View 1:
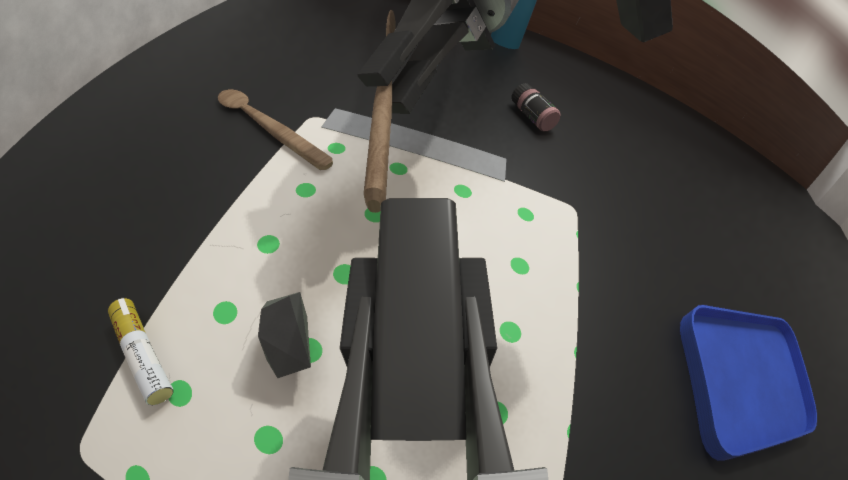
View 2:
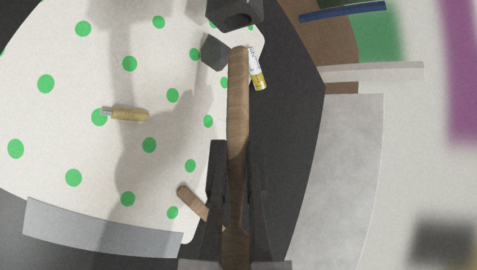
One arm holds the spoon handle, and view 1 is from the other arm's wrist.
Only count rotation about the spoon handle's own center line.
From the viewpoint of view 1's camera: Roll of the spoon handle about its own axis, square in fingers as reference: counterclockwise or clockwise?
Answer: Clockwise
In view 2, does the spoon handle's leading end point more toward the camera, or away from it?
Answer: Away
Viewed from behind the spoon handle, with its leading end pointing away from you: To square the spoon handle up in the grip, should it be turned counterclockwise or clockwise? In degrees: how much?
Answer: 28° clockwise
